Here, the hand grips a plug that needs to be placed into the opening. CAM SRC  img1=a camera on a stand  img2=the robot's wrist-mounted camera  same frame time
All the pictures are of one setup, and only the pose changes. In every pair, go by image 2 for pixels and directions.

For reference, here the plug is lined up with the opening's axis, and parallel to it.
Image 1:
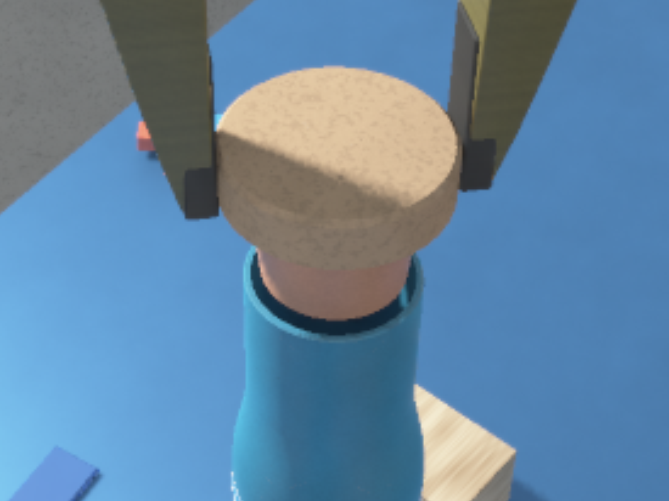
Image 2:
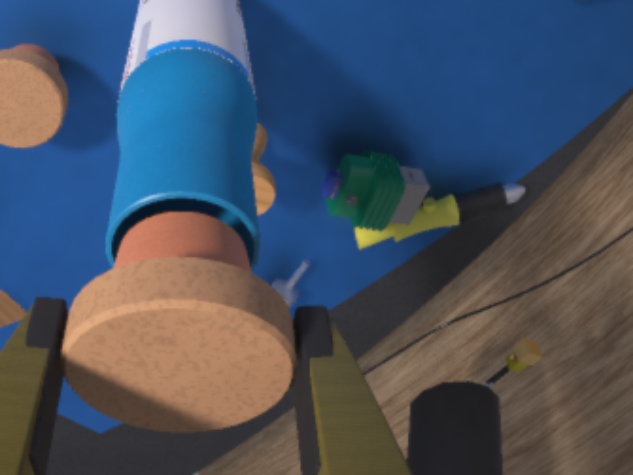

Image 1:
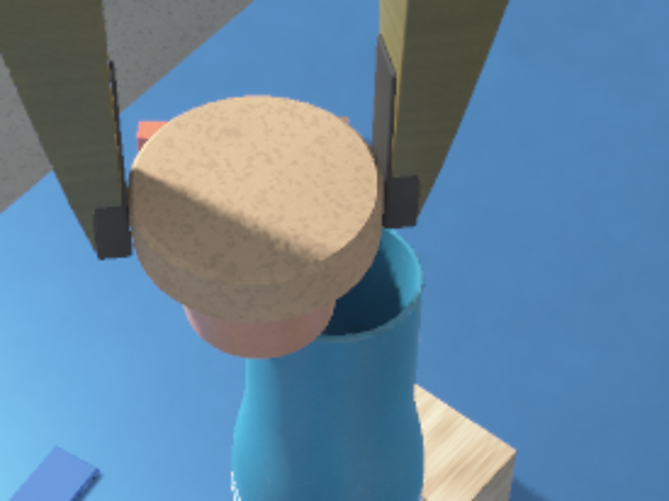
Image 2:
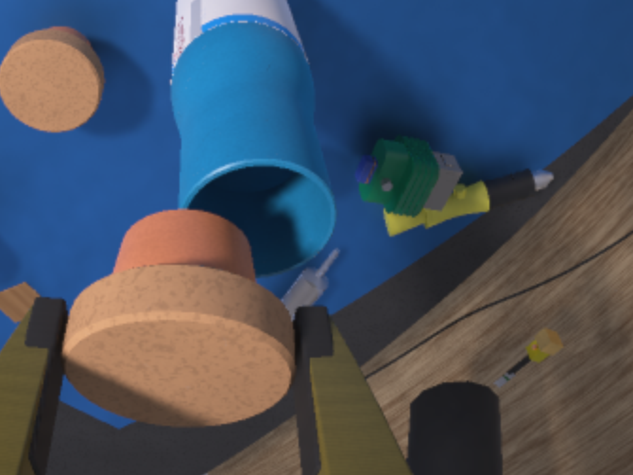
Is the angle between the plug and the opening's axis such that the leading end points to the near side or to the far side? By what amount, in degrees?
near side, 5°
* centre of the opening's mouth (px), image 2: [258, 224]
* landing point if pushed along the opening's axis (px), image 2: [186, 245]

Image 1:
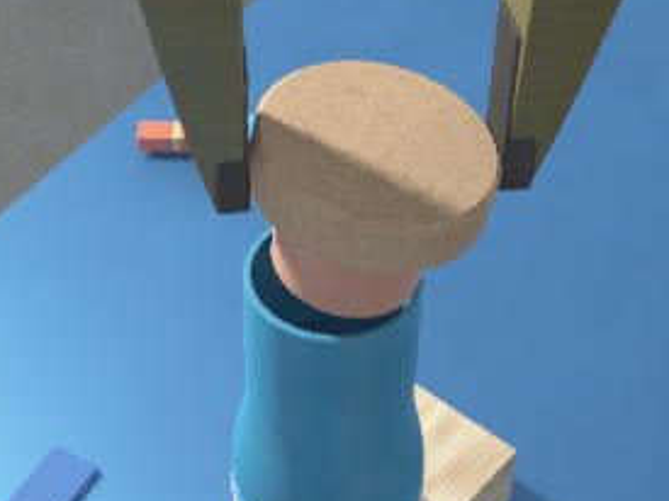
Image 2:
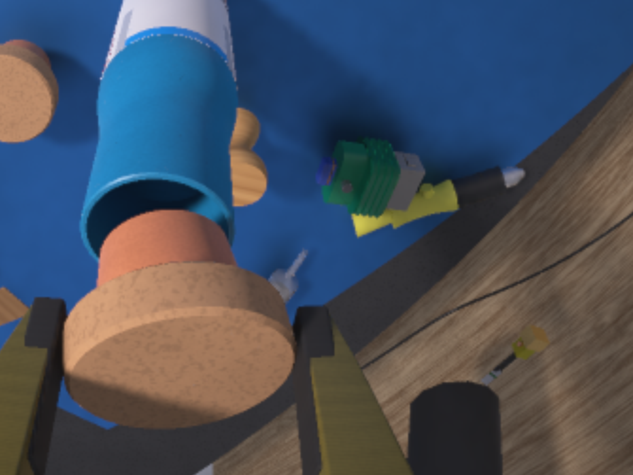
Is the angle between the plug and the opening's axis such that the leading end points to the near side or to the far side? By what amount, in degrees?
near side, 3°
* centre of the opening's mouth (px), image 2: [157, 235]
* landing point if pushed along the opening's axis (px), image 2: [165, 240]
